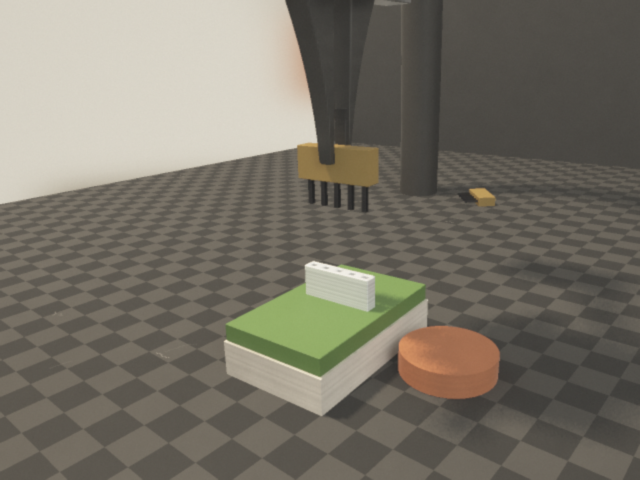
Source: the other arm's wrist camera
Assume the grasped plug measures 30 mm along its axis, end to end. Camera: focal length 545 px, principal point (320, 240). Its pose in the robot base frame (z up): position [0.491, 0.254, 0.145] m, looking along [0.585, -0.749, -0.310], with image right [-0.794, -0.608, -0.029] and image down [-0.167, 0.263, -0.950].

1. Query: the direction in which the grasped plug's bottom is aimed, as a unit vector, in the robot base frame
[0.00, 0.00, -1.00]
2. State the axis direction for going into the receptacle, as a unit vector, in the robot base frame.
[0.00, 0.00, -1.00]
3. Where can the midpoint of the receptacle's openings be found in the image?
(338, 270)
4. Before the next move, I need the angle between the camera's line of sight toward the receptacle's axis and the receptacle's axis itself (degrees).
69 degrees
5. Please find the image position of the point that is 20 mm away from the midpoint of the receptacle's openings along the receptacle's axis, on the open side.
(338, 232)
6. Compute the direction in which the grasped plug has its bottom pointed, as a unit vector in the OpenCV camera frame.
[0.03, 0.95, 0.31]
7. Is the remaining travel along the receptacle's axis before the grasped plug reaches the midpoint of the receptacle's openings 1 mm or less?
No
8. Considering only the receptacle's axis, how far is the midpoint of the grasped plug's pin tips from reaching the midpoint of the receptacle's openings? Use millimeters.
33.1 mm
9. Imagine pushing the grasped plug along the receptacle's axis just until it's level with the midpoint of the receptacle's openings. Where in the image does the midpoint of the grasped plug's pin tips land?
(338, 270)
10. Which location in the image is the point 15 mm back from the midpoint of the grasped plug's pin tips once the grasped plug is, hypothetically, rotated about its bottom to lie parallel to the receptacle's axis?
(337, 177)
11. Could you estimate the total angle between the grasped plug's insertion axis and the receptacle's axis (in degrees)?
0 degrees
